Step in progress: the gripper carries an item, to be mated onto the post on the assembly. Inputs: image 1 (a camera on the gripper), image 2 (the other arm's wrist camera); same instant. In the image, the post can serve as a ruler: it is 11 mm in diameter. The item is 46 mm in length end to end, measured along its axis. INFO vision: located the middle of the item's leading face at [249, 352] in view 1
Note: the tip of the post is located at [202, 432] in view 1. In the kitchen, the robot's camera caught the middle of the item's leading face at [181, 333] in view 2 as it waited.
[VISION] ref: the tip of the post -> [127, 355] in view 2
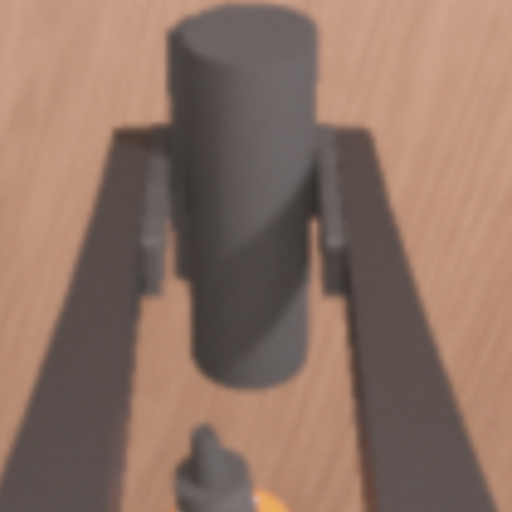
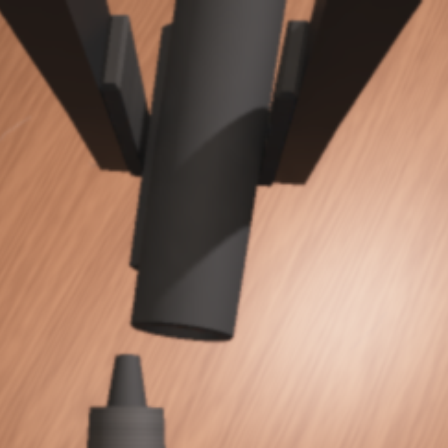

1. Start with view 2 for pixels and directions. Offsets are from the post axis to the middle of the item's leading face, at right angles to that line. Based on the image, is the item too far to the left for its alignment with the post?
No

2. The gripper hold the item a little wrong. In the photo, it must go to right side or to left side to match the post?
Left side

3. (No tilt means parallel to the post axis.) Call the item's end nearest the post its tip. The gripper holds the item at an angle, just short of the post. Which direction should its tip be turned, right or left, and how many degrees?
Right, 7 degrees

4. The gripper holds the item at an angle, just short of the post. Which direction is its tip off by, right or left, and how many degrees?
Left, 7 degrees

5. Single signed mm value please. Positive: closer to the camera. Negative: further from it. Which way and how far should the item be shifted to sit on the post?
8.5

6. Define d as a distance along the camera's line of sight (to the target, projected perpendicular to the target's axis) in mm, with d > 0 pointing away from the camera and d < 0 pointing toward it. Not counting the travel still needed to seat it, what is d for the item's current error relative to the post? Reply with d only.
8.5

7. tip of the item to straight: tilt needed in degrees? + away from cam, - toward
-4°

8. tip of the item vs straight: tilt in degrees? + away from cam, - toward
+4°

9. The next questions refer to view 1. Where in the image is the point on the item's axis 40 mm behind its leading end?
[250, 79]

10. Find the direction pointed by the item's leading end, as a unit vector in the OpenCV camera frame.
[0.00, 0.84, 0.55]

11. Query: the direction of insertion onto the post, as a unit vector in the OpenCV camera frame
[0.13, 0.86, 0.50]

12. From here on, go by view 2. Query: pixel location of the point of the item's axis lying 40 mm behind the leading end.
[223, 47]

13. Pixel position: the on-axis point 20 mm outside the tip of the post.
[130, 203]

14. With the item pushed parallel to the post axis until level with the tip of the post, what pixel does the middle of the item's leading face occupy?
[180, 364]

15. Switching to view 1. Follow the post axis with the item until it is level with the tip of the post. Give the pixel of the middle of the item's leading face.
[253, 380]

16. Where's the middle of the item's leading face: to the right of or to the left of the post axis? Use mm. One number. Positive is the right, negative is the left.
7.6

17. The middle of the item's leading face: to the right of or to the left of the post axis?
right
